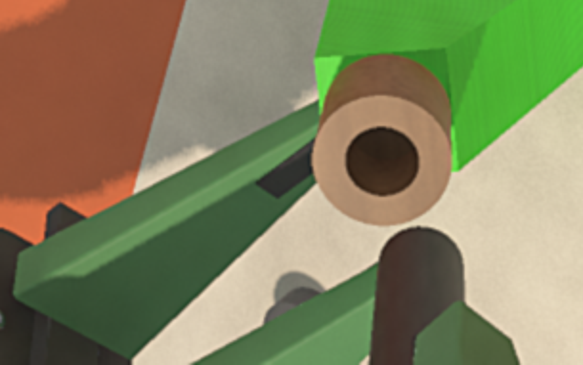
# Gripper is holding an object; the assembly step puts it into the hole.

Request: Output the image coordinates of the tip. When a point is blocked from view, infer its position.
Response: (421, 262)
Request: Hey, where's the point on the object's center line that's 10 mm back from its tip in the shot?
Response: (420, 300)
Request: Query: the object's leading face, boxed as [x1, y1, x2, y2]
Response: [388, 230, 454, 293]
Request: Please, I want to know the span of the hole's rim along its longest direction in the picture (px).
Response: 75
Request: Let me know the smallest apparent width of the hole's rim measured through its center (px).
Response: 70
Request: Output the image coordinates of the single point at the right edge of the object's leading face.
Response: (454, 264)
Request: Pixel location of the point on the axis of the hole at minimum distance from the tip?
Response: (373, 256)
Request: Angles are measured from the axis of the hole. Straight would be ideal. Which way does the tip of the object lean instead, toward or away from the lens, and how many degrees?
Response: Away from the lens, 3°
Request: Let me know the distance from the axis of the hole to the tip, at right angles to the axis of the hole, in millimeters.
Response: 6.5
